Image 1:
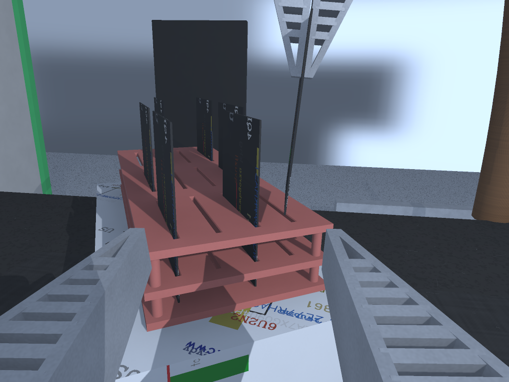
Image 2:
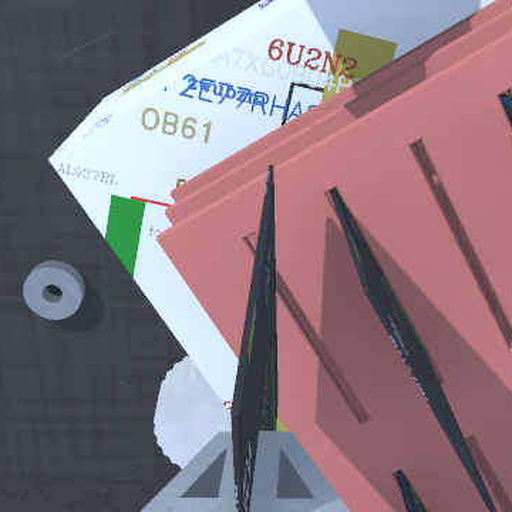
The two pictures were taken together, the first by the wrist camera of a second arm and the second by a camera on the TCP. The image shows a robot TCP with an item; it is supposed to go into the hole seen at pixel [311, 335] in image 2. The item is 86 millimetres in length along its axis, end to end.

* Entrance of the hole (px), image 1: (270, 204)
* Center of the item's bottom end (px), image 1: (285, 198)
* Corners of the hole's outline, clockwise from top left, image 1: (250, 190), (254, 190), (295, 221), (291, 221)
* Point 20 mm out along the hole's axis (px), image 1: (271, 170)
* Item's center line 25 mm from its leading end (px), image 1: (291, 151)
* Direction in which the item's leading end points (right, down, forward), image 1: [-0.10, 0.96, 0.27]
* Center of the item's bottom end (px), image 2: (274, 290)
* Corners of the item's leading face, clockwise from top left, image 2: (269, 171), (273, 171), (278, 393), (274, 393)
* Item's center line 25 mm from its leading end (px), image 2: (268, 348)
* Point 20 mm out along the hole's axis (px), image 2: (318, 378)
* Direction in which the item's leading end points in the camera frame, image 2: [0.02, -0.48, 0.88]
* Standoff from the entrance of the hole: 9 mm
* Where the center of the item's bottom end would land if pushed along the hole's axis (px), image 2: (272, 274)
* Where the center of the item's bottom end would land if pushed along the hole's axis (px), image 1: (284, 214)
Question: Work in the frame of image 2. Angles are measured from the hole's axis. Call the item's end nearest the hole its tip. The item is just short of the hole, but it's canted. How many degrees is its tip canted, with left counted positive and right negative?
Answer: -4°
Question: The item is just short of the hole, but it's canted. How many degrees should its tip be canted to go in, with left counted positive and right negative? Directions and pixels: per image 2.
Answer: +4°
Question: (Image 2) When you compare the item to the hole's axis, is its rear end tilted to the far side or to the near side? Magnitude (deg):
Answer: Far side, 1°
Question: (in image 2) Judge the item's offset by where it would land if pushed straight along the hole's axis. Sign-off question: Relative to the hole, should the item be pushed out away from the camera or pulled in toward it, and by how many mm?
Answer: Out away from the camera, 16 mm
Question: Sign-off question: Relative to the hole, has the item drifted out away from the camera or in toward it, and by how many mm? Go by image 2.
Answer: In toward the camera, 16 mm
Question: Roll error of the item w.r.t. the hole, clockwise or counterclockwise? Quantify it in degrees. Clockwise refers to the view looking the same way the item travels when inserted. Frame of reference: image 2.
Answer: Clockwise, 29°
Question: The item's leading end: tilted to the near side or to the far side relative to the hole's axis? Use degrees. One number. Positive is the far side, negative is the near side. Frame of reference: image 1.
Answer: -2
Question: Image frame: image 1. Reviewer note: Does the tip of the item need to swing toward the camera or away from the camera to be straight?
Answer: The tip needs to swing 2° away from the camera.
